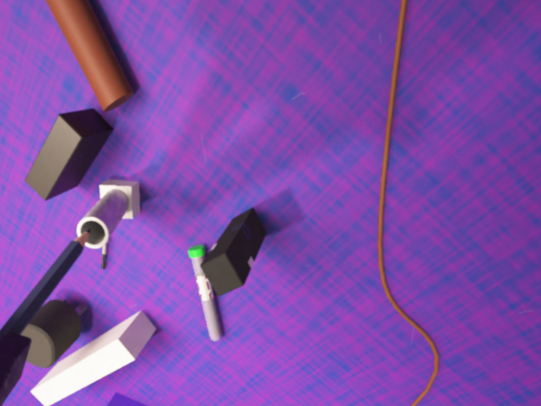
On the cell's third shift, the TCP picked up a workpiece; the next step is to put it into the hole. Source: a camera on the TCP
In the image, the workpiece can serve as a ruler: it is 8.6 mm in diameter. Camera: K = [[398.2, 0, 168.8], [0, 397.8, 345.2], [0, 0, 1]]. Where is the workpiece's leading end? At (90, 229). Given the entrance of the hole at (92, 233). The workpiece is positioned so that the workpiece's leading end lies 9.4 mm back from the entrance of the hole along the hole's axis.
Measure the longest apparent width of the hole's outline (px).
26 px
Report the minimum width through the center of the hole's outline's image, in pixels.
22 px
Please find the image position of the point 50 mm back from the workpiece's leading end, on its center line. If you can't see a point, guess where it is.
(44, 288)
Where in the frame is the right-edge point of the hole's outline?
(104, 233)
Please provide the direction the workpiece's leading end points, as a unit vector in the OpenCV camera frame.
[0.34, -0.75, 0.57]
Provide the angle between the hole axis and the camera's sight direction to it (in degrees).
25 deg
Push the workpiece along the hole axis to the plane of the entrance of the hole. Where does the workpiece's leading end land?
(94, 223)
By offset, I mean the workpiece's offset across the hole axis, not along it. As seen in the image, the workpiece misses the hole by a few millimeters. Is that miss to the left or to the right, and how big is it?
To the right, 2 mm
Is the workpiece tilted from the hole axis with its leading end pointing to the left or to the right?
right
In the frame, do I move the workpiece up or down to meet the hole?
down
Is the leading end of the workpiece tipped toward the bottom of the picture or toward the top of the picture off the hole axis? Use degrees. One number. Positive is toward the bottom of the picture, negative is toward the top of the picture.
-17
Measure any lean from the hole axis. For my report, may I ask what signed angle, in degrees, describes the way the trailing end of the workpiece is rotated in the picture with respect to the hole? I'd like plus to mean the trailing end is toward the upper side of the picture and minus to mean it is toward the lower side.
-17°
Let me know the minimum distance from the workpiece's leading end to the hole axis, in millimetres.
6 mm
